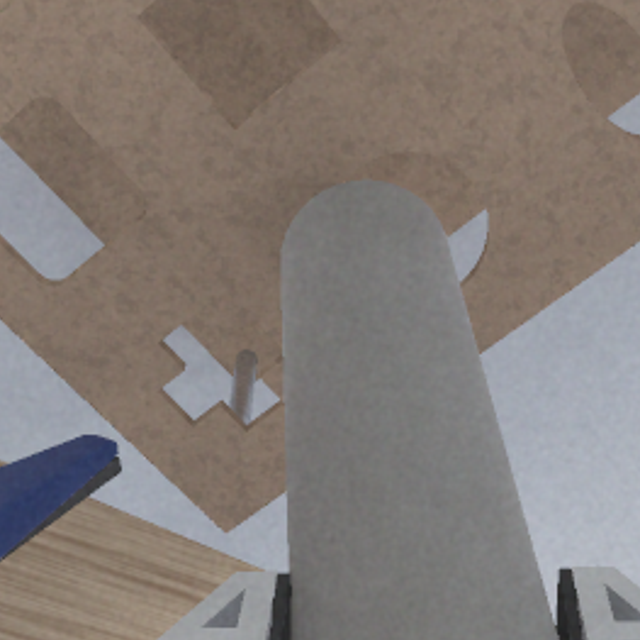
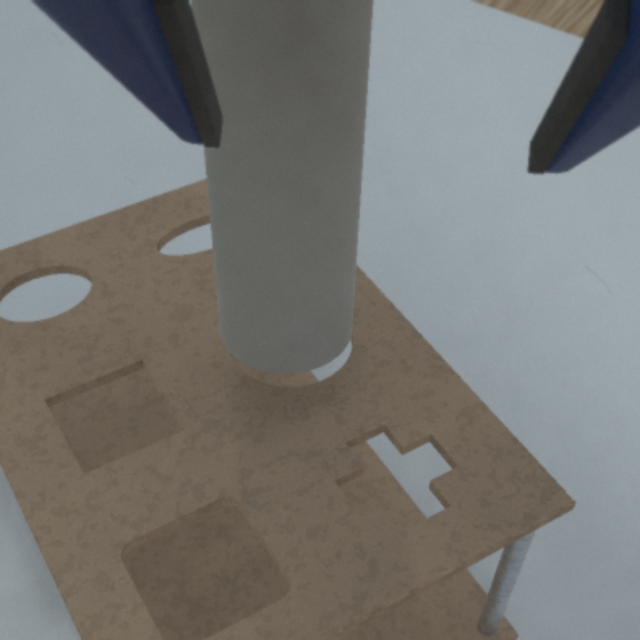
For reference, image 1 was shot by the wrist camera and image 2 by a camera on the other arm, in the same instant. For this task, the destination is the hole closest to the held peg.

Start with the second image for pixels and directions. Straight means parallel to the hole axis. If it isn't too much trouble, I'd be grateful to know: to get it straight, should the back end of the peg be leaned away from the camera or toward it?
Toward
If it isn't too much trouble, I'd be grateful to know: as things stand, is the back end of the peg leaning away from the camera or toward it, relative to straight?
Away
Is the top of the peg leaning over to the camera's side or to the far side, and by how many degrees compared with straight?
To the far side, 3 degrees.
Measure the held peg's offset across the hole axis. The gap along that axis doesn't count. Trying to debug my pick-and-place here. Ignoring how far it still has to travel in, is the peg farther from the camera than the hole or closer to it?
Closer
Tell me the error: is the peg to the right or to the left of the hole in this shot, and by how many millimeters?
To the left, 1 millimeter
